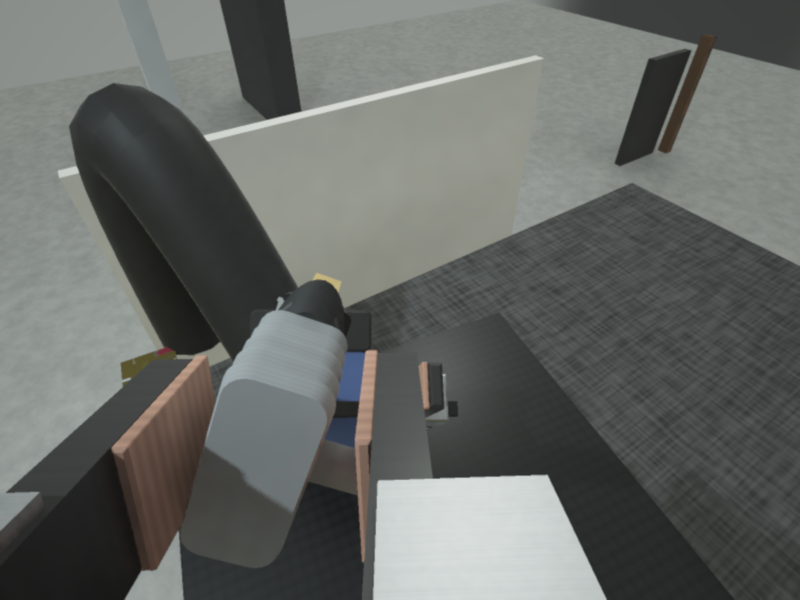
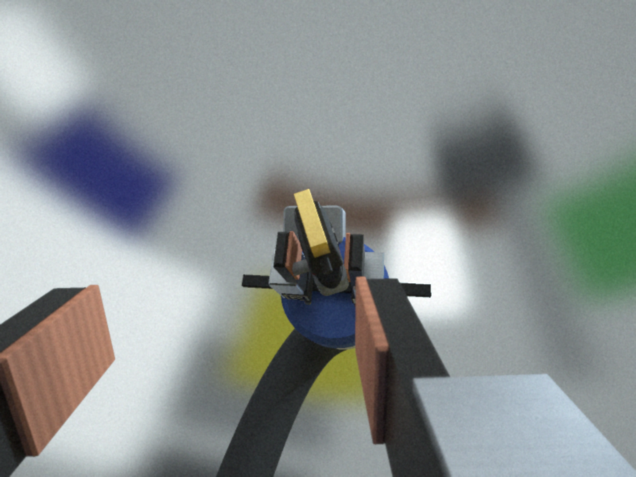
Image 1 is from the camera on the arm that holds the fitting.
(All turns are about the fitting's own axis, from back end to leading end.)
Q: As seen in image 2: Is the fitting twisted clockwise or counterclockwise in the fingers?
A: counterclockwise

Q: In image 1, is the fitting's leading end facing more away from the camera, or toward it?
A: away

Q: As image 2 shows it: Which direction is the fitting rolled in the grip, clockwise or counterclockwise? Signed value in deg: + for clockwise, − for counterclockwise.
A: -22.0
